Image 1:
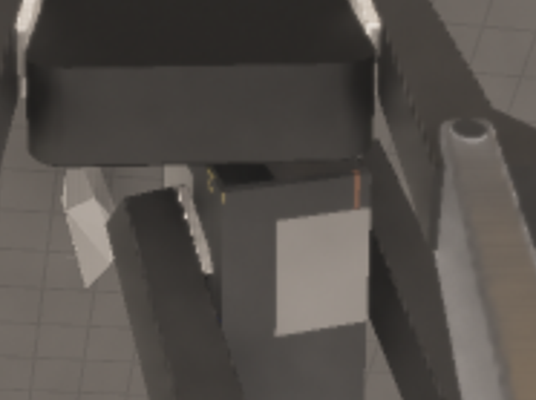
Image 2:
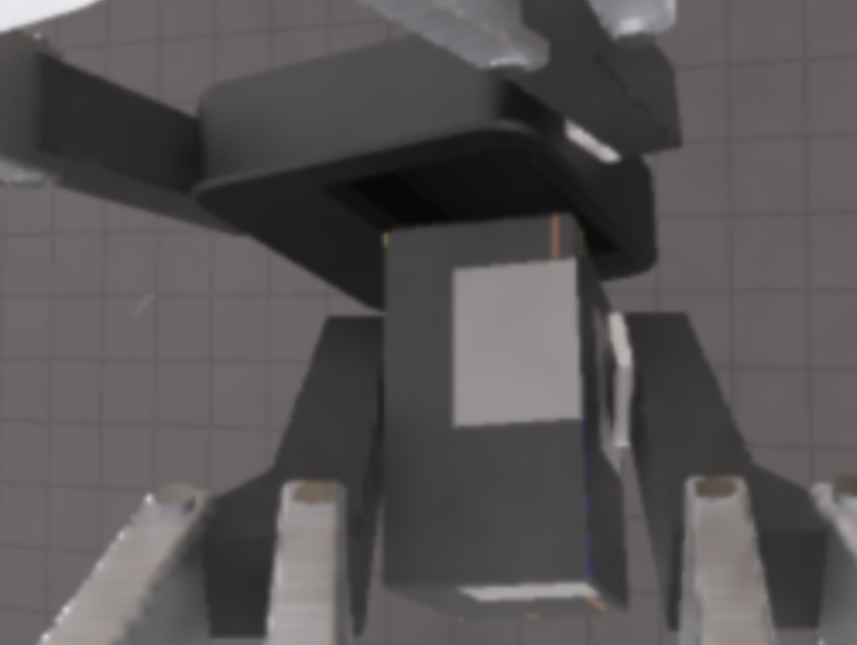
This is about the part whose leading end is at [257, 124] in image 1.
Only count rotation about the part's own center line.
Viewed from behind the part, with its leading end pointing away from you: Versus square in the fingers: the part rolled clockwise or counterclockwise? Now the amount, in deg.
12° counterclockwise
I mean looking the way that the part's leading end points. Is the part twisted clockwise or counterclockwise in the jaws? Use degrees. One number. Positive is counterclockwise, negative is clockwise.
12
